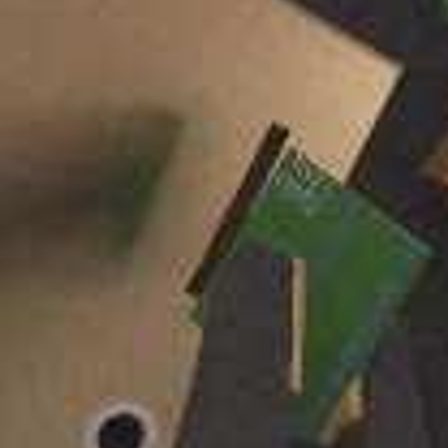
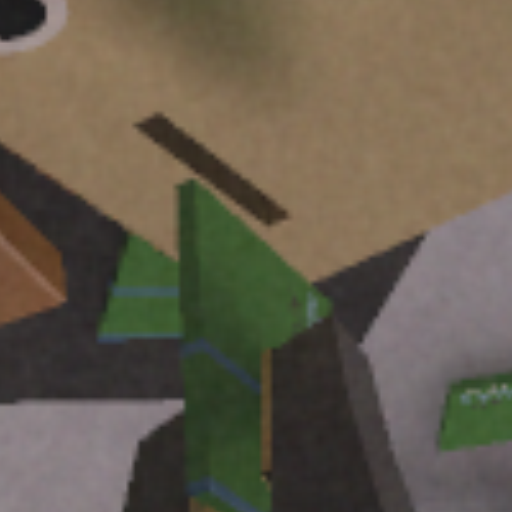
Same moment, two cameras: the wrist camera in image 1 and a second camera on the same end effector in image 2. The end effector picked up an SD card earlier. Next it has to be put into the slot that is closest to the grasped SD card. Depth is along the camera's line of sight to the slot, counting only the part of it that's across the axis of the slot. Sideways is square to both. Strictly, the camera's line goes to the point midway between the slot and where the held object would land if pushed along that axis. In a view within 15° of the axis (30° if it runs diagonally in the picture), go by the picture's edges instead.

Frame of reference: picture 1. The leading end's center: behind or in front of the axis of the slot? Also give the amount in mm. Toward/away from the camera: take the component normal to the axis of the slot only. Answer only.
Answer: In front, 3.6 mm

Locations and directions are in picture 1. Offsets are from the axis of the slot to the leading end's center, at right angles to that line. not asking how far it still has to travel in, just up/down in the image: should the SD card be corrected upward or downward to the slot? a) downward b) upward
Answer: b

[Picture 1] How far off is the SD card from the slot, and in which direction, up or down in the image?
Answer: 2.1 mm down
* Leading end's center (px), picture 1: (244,234)
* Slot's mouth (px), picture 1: (238,211)
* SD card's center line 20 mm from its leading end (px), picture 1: (315,301)
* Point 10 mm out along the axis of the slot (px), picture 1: (271,230)
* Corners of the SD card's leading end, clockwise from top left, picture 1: (288,146), (301,153), (201,320), (187,314)
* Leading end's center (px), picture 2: (256,244)
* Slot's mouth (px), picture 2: (216,172)
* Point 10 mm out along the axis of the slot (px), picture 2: (231,257)
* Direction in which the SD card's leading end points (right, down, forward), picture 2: [-0.06, -0.80, 0.60]
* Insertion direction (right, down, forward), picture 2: [-0.16, -0.84, 0.52]
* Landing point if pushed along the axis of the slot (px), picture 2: (237,149)
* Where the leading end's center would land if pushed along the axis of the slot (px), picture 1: (207,213)
